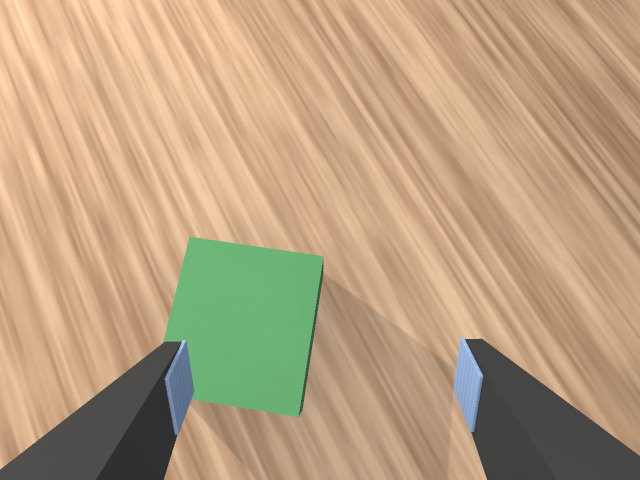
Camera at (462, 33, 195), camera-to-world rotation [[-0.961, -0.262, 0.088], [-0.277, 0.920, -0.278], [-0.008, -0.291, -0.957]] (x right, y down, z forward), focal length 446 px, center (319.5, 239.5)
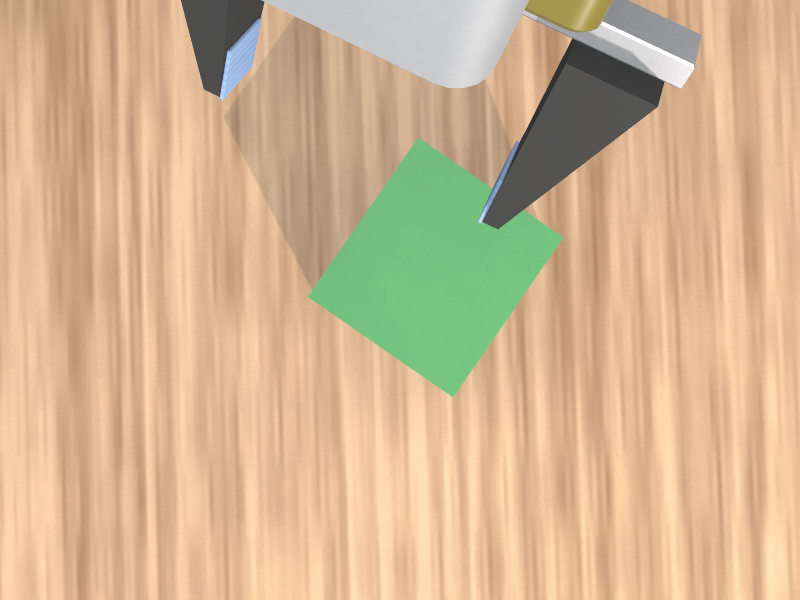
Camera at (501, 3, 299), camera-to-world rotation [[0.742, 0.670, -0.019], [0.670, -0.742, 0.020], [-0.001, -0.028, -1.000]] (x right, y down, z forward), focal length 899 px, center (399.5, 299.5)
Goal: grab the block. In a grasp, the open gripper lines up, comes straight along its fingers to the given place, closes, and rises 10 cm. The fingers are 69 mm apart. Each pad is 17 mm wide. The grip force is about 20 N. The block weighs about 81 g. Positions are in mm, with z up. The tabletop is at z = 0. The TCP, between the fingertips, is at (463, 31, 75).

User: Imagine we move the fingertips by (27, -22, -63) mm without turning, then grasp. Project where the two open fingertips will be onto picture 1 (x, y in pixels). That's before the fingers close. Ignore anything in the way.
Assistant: (192, 296) and (359, 294)

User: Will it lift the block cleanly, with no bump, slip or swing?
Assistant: No

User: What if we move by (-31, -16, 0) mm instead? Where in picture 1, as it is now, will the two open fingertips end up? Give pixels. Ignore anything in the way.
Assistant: (323, 339) and (585, 336)

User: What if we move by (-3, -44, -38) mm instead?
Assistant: (270, 252) and (457, 250)

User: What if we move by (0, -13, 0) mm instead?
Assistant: (208, 318) and (465, 315)
